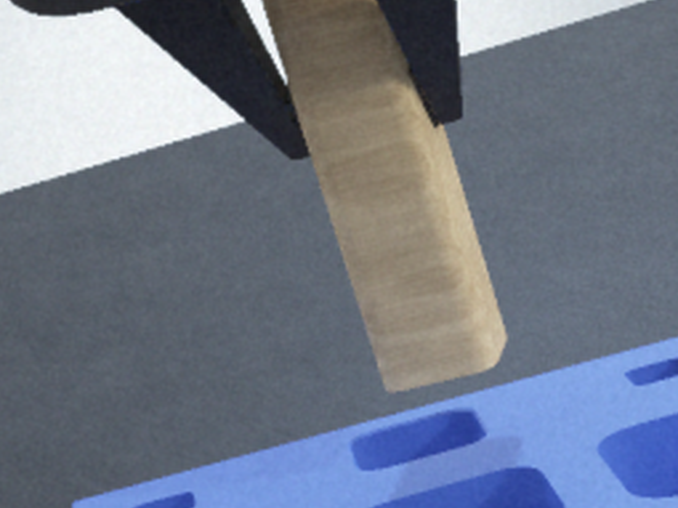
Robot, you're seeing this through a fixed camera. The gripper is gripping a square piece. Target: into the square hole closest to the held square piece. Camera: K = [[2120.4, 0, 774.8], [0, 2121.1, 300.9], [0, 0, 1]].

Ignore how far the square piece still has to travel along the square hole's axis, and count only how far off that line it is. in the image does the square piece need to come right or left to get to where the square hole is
left
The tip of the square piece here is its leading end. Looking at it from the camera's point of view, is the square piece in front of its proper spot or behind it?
front
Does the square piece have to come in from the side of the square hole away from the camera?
No
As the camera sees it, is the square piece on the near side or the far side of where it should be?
the near side
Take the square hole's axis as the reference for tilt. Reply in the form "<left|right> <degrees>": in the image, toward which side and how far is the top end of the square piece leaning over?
left 3
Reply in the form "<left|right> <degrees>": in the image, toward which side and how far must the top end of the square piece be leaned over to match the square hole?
right 3
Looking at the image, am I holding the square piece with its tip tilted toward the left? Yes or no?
No
